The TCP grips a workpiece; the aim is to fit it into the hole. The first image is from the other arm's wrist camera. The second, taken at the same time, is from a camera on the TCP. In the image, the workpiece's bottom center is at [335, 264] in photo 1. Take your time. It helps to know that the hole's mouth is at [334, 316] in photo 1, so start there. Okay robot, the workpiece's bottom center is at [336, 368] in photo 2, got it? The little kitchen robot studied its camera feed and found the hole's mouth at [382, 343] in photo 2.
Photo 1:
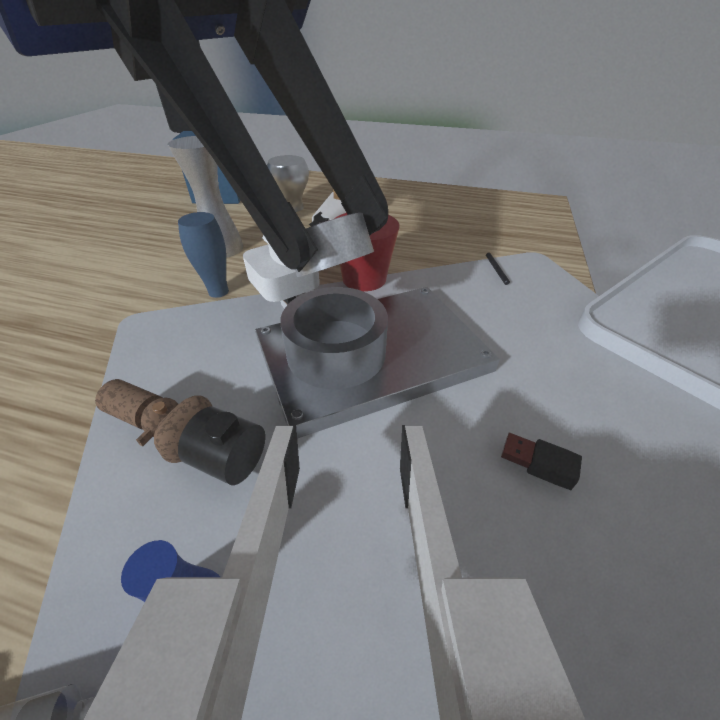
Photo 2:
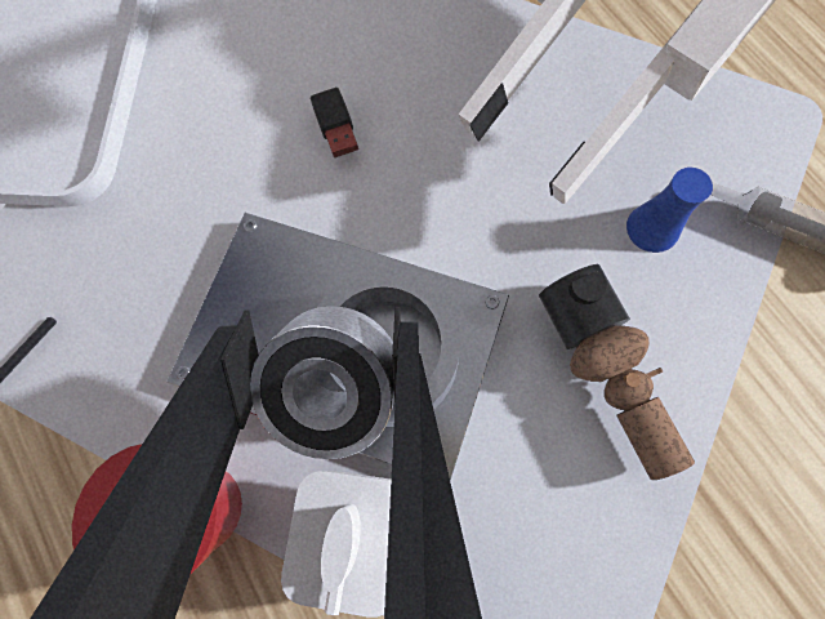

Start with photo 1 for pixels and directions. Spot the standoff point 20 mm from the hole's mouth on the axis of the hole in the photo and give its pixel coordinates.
[332, 282]

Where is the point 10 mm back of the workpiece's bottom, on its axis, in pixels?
[329, 244]

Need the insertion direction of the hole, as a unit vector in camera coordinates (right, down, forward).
[0.00, 0.72, 0.69]

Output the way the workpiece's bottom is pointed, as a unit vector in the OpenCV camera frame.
[0.30, 0.91, 0.28]

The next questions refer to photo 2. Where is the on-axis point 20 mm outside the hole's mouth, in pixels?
[375, 330]

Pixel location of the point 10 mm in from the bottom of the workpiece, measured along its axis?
[328, 382]

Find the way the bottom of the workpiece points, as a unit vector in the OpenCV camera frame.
[0.11, -0.28, 0.95]

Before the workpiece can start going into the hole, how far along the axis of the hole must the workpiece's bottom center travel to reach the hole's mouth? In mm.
19.8 mm

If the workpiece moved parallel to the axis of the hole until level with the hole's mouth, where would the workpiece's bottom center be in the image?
[347, 378]

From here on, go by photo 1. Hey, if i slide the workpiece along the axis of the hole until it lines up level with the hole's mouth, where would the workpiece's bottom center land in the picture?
[337, 297]

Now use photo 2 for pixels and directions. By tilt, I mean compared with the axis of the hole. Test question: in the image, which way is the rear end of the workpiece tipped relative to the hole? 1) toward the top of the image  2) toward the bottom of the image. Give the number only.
2

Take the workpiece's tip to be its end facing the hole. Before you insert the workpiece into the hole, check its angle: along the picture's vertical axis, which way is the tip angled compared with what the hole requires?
Up

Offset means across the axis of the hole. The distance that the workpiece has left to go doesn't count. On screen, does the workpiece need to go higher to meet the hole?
Yes

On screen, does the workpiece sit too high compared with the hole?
No

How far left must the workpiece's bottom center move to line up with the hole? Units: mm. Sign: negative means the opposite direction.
-11.9

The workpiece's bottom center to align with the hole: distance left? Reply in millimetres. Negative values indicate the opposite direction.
-11.9
